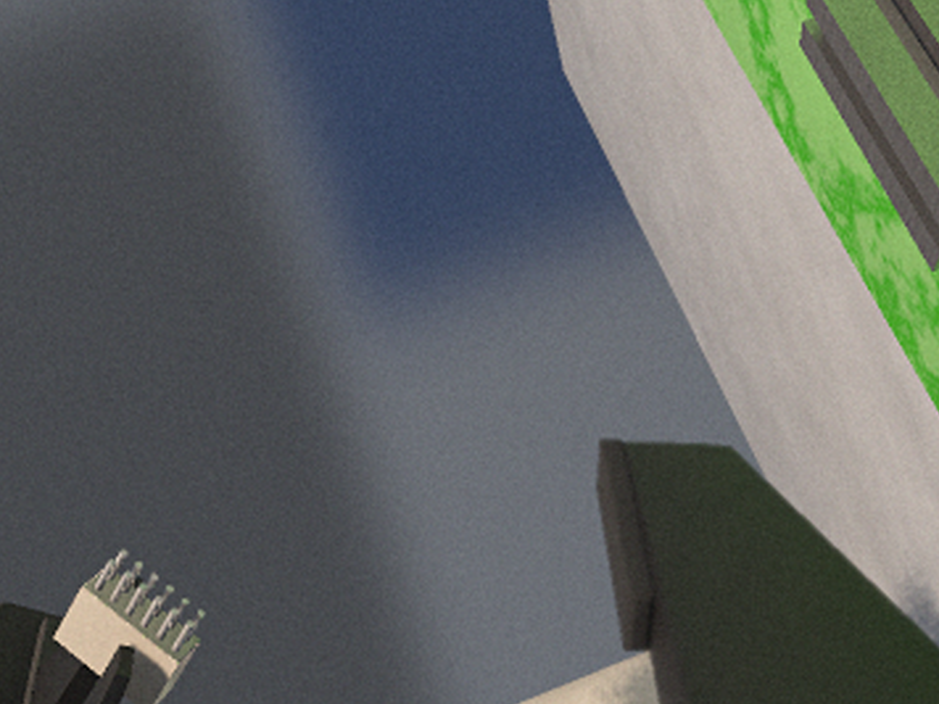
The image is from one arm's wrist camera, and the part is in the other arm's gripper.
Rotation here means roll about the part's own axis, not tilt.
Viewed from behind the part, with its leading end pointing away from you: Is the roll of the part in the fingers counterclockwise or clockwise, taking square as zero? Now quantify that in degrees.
31° counterclockwise
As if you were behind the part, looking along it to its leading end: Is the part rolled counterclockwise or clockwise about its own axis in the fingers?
counterclockwise
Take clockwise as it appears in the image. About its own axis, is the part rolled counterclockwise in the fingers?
no
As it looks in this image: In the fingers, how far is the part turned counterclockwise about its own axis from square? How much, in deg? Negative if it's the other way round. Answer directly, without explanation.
-31
